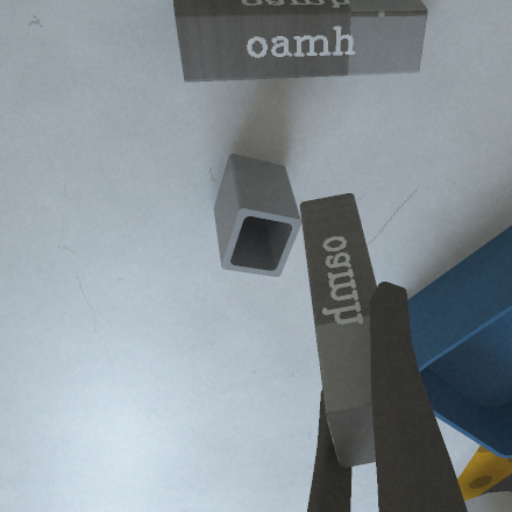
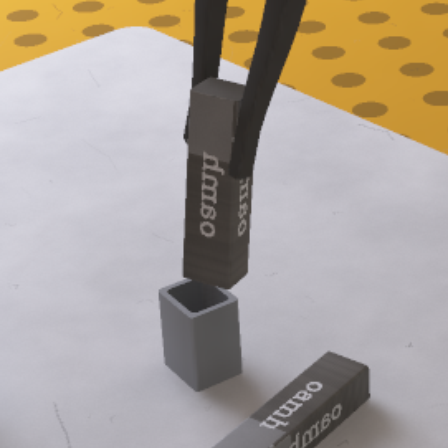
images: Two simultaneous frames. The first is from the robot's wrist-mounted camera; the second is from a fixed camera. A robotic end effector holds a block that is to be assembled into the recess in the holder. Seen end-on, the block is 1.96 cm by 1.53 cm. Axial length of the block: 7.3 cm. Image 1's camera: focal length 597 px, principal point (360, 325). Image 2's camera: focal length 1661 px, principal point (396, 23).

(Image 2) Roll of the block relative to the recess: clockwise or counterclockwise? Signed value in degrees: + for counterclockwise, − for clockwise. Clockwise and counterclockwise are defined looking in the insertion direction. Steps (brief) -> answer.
Across its tip, its midline runs from (191, 268) to (239, 281)
Matched to the recess, that would run from (201, 263) to (229, 286)
So it's rolled about 30° counterclockwise
Answer: 30
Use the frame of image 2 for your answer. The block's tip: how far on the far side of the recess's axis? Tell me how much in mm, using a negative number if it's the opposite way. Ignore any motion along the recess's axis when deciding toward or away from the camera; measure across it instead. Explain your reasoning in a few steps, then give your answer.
Image 2: tip at (215, 274), recess at (197, 294)
Image 1: tip at (332, 226), recess at (261, 244)
Let g be the gap along the axis, d the offset away from image 2's camera, and s the offset to the right in image 2
s ≈ 6.9 mm
In image 2 it looks 6.5 mm out along the axis: 0.85 g + 0.53 d = 6.5
In image 1 it looks 20.6 mm across the axis (right is positive): -0.81 d - 0.58 s = 20.6
Solving: g = 26.6 mm, d = -30.4 mm
Answer: -30.4
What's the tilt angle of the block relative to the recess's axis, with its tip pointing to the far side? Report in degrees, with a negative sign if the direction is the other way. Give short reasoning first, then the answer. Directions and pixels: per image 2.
If it were straight, the block would be seen about 59° from end-on
It's seen about 62° from end-on
Its rear end leans 62 - 59 = 3° to the far side, so its tip points to the near side
Answer: -3
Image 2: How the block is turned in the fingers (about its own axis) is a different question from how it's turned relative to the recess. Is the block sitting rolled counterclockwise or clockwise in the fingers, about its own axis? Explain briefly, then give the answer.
Across its tip, its midline runs from (191, 268) to (239, 281)
Square in the fingers, that would run from (201, 263) to (229, 286)
So it's rolled about 30° counterclockwise
Answer: counterclockwise
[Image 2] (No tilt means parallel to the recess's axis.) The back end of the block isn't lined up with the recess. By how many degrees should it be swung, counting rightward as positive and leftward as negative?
-6°
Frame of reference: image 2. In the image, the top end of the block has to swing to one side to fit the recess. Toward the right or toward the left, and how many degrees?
Toward the left, 6°
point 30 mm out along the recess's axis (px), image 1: (274, 306)
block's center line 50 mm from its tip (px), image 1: (355, 353)
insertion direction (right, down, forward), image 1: [-0.24, -0.71, 0.66]
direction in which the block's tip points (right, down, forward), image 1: [-0.14, -0.69, 0.71]
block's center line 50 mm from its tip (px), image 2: (221, 148)
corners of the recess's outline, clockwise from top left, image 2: (165, 290), (202, 276), (230, 298), (193, 313)
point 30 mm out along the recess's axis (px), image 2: (192, 226)
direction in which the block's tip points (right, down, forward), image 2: [-0.08, 0.94, 0.33]
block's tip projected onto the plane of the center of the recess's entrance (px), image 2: (219, 336)
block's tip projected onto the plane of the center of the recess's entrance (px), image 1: (314, 175)
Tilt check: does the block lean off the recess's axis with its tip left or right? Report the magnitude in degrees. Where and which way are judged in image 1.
right, 5°
